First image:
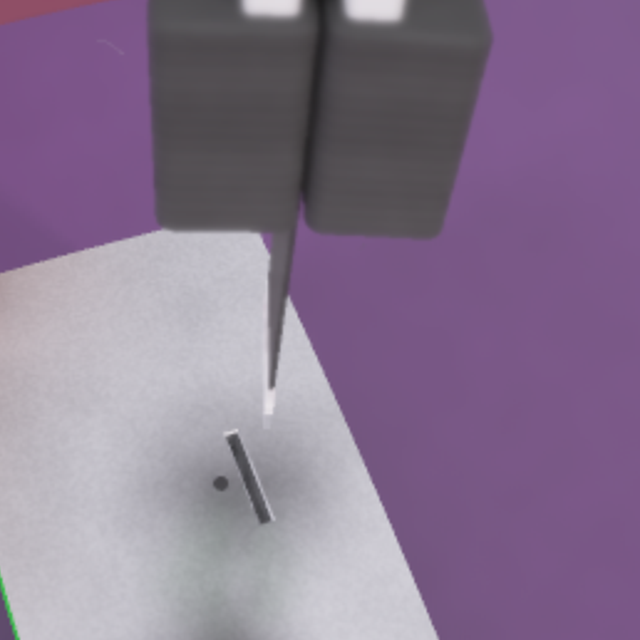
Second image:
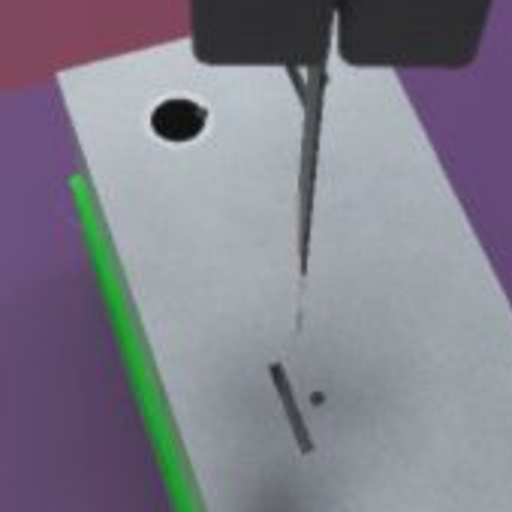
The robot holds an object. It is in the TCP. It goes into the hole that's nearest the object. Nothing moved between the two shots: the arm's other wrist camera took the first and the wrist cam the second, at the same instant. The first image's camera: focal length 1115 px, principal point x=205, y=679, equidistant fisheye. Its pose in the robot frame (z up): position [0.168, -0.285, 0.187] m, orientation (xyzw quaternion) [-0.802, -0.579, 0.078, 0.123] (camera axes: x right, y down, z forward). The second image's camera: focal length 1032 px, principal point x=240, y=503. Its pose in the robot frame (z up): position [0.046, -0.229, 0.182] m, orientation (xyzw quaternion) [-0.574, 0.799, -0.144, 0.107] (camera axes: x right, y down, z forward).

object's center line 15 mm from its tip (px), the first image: x=273, y=309
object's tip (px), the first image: x=265, y=374
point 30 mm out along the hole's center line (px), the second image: x=301, y=289
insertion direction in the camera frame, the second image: [0.01, 0.35, 0.94]
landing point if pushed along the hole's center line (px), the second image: x=287, y=397
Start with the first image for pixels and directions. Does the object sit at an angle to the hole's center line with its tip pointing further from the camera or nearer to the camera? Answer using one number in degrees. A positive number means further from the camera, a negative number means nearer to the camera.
6
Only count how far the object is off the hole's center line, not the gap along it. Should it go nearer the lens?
No
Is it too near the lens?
Yes
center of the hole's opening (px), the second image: x=290, y=407
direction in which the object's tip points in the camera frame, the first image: [0.00, 0.18, 0.98]
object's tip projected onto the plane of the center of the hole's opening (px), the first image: x=252, y=486
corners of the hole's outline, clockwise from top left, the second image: x=268, y=366, x=279, y=362, x=313, y=449, x=302, y=452
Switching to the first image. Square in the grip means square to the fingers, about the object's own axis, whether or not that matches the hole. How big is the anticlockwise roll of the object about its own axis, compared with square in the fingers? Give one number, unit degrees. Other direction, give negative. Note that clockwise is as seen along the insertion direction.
0
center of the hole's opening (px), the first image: x=248, y=476
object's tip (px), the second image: x=296, y=286
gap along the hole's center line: 28.2 mm
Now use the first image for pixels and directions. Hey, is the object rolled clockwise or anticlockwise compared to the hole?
clockwise
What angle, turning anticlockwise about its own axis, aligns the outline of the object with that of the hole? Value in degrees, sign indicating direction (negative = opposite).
19
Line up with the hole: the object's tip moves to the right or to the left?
left
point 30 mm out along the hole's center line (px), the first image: x=262, y=354
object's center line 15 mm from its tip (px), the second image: x=305, y=192
